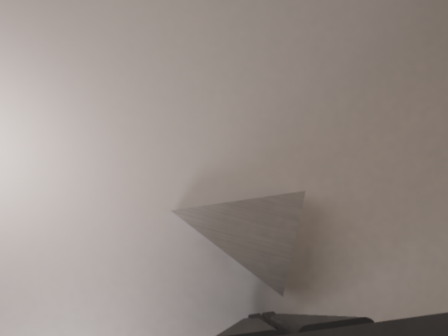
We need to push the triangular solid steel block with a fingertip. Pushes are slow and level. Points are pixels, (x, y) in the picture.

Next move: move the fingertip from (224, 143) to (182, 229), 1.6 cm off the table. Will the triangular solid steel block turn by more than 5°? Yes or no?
Yes
